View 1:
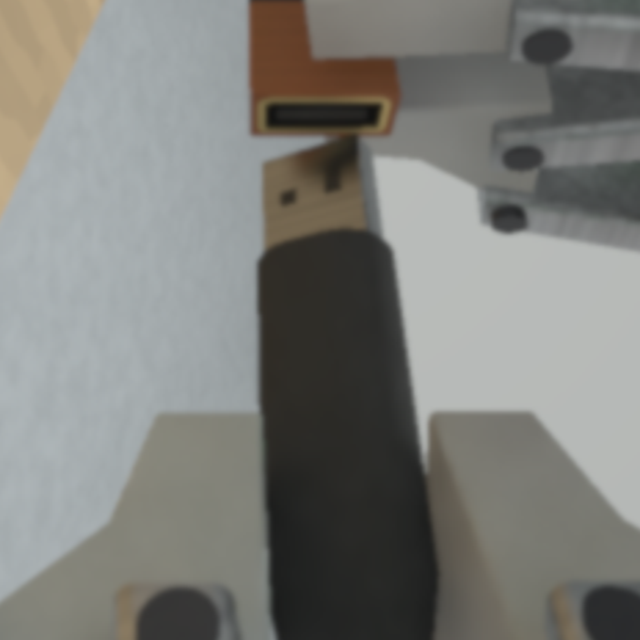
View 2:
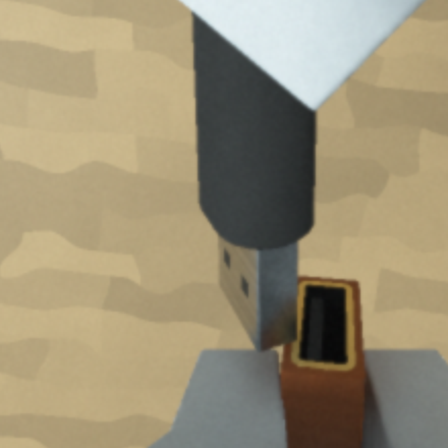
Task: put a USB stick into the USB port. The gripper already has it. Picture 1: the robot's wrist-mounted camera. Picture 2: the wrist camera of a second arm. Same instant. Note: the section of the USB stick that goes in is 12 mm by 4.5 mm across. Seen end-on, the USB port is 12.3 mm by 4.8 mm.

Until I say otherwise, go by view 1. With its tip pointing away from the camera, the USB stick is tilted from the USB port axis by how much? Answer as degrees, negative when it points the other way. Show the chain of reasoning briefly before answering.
Tip at (316, 155)
30 mm back along its center line: (338, 446)
If it were straight, that would be at (338, 446)
The difference has a component of 0.4 px nearer to the camera
At about 2.81 px/mm, that's 0.4 / 2.81 = 0.1 mm
Its rear end leans asin(0.1 / 30) = 0° that way
Final answer: 0
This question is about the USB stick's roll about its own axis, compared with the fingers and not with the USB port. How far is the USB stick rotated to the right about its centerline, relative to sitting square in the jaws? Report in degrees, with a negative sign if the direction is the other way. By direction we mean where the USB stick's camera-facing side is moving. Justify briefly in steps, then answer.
Across its tip, its midline runs from (270, 170) to (364, 140)
Square in the fingers, that would run from (263, 155) to (369, 155)
So it's rolled about 31° to the left
Final answer: -31
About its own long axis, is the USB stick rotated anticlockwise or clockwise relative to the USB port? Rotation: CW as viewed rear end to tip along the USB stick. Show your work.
Across its tip, its midline runs from (270, 170) to (364, 140)
Matched to the USB port, that would run from (263, 155) to (369, 155)
So it's rolled about 31° anticlockwise
Final answer: Anticlockwise
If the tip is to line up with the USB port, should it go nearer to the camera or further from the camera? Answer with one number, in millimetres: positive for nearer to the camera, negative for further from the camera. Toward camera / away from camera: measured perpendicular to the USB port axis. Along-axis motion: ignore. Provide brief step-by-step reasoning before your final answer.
View 1: tip at (316, 155), USB port at (322, 115)
View 2: tip at (255, 312), USB port at (324, 320)
Let g be the gap along the axis, d the offset away from view 1's camera, and s the offset to the right in view 1
s ≈ -1.1 mm
In view 1 it looks 4.4 mm out along the axis: 0.82 g + 0.57 d = 4.4
In view 2 it looks -7.6 mm across the axis (right is positive): -0.99 d + 0.12 s = -7.6
Solving: g = 0.1 mm, d = 7.5 mm
Final answer: 7.5
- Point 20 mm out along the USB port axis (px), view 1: (338, 299)
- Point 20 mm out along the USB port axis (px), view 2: (328, 149)
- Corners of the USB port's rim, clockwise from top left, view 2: (305, 284), (346, 287), (347, 365), (298, 360)
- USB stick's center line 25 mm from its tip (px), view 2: (253, 96)
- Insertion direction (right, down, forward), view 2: [0.02, 0.96, 0.27]
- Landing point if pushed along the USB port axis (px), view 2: (255, 313)
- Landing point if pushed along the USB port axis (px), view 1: (316, 154)
